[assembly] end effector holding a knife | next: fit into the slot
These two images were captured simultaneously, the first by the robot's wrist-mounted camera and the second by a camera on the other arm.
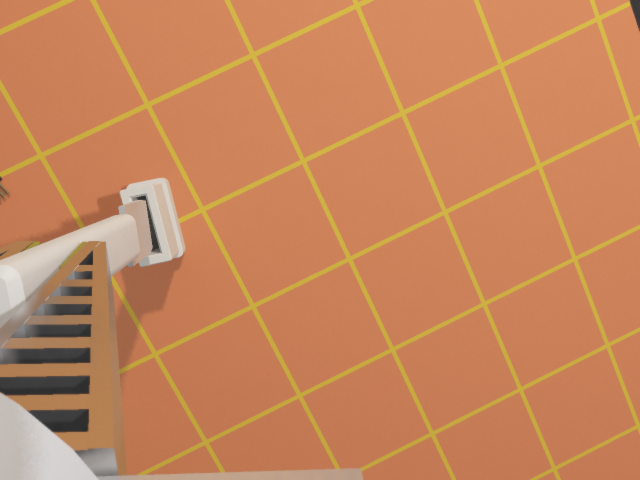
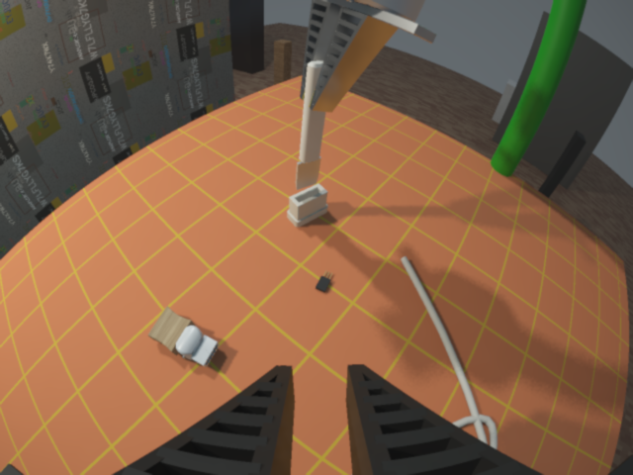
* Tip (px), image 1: (147, 224)
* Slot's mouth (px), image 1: (145, 226)
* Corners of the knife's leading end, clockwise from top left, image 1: (143, 201), (145, 200), (152, 247), (149, 247)
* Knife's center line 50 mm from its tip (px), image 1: (107, 246)
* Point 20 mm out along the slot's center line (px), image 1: (134, 232)
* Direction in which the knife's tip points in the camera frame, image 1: [-0.07, -0.17, 0.98]
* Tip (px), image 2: (306, 186)
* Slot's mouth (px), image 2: (308, 194)
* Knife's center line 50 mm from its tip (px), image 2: (311, 140)
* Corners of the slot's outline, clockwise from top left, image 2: (295, 197), (318, 187), (322, 190), (299, 201)
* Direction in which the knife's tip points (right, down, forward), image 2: [-0.10, 0.60, 0.80]
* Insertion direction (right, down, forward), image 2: [-0.07, 0.61, 0.79]
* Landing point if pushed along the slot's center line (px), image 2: (305, 192)
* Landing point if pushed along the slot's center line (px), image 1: (152, 222)
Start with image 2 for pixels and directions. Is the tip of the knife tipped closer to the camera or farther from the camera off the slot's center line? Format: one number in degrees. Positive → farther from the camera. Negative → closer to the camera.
+1.0
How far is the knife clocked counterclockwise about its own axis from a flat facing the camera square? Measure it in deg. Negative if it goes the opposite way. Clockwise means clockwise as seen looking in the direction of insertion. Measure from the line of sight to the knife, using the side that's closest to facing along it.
+33.5
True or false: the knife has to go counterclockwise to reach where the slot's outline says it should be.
True.
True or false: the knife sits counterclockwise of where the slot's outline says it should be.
False.
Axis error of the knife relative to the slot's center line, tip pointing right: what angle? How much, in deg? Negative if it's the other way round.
-2.0
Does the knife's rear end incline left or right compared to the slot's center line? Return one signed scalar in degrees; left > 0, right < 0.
-2.0
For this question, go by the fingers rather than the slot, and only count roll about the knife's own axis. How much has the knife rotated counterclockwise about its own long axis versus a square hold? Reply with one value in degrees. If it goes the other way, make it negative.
+5.8
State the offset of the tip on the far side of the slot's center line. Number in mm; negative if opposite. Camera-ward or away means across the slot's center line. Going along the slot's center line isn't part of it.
+1.7
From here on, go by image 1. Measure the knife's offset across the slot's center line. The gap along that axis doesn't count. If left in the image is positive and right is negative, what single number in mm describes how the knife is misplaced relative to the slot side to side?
-2.7 mm
